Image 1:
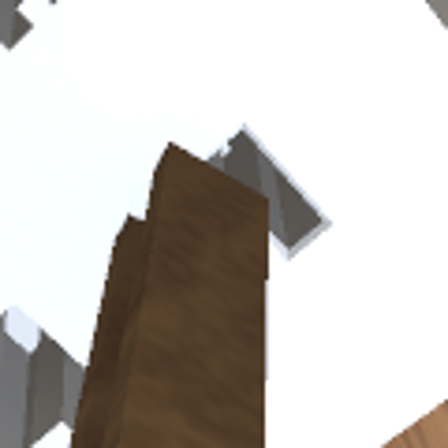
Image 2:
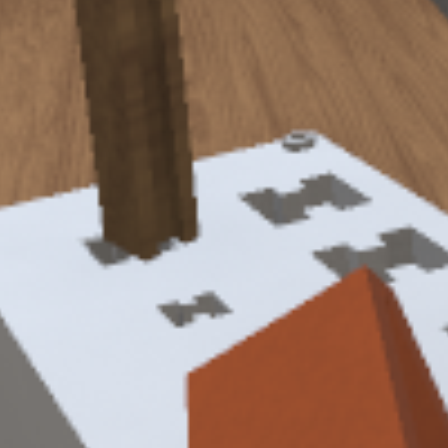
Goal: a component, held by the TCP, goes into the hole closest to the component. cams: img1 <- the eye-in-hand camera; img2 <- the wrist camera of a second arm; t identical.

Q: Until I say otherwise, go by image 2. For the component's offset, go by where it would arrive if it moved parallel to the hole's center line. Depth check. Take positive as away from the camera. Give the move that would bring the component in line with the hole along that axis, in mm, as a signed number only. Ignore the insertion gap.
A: +2.9
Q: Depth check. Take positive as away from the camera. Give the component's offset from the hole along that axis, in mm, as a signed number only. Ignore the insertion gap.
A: -2.9
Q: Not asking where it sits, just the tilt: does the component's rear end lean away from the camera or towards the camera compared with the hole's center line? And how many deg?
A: Towards, 6°
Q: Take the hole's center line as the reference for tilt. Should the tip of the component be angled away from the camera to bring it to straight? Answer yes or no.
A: no
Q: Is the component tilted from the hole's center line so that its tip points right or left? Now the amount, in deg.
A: Left, 2°
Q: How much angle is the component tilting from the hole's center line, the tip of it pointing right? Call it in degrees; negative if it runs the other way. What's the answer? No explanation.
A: -2
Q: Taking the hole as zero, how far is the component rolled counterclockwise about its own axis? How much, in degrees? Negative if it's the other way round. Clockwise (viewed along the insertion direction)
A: 18
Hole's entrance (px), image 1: (234, 221)
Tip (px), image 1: (191, 217)
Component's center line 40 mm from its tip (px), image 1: (168, 405)
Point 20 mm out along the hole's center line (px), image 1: (247, 321)
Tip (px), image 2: (151, 241)
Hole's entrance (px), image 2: (130, 243)
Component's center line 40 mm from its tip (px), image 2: (126, 12)
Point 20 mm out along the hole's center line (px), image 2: (112, 129)
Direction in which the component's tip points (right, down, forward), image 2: [0.12, 0.90, 0.43]
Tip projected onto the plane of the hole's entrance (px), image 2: (152, 246)
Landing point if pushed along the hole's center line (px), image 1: (190, 213)
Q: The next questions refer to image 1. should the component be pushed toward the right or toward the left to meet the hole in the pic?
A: toward the right
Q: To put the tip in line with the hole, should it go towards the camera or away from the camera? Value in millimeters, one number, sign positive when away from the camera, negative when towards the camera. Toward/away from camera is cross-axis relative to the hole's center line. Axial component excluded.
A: 1.5
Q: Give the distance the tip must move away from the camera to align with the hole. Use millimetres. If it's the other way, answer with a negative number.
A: 1.5
